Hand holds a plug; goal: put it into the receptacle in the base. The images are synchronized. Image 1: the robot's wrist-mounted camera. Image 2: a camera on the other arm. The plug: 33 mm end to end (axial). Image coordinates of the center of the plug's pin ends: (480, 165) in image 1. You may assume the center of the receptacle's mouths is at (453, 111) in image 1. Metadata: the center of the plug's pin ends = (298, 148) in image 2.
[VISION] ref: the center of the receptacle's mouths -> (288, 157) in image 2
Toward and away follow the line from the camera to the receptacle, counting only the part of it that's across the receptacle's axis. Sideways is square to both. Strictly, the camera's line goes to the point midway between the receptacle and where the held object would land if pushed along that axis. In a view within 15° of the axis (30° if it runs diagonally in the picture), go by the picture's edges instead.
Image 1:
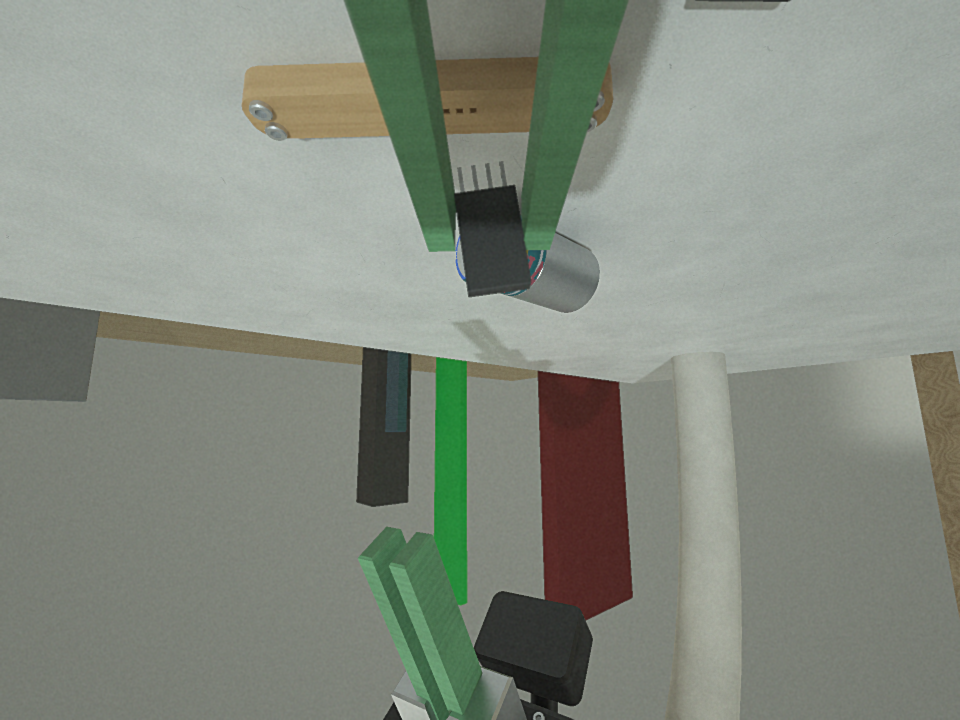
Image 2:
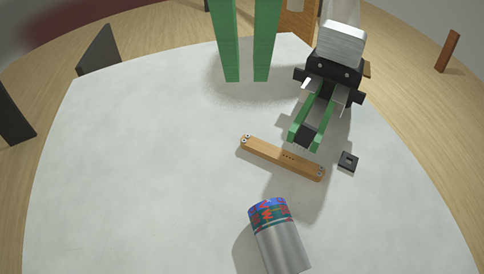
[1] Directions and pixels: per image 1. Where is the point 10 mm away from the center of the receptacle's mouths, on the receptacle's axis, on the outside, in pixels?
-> (453, 146)
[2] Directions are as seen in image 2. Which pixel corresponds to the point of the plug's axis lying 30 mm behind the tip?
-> (309, 128)
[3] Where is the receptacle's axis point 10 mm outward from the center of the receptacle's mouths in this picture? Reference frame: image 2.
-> (290, 151)
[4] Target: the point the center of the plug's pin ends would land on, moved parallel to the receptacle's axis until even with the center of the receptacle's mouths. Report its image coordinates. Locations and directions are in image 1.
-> (479, 106)
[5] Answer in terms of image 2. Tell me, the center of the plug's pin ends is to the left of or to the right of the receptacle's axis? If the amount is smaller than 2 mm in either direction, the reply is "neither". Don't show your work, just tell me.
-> Right
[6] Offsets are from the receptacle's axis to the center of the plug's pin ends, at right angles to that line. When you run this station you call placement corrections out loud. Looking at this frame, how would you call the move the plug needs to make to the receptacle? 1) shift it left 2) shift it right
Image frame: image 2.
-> 1
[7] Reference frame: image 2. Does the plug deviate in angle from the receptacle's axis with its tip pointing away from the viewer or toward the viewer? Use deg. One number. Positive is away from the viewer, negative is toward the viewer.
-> 1
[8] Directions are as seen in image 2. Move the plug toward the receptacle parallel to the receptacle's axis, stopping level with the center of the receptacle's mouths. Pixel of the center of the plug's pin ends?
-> (295, 158)
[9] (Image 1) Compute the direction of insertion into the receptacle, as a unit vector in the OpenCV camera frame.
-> [-0.01, -0.98, 0.17]
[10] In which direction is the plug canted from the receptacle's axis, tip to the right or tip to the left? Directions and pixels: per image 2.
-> Left
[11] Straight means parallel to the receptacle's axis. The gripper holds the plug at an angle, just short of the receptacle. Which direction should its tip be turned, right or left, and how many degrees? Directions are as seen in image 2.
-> Right, 7 degrees
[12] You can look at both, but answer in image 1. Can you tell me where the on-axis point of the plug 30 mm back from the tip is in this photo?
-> (497, 279)
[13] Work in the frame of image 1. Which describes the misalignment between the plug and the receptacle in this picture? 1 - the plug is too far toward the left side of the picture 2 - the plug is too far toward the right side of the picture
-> 2
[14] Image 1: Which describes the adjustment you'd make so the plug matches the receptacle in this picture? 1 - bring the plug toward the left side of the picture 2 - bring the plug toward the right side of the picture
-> 1
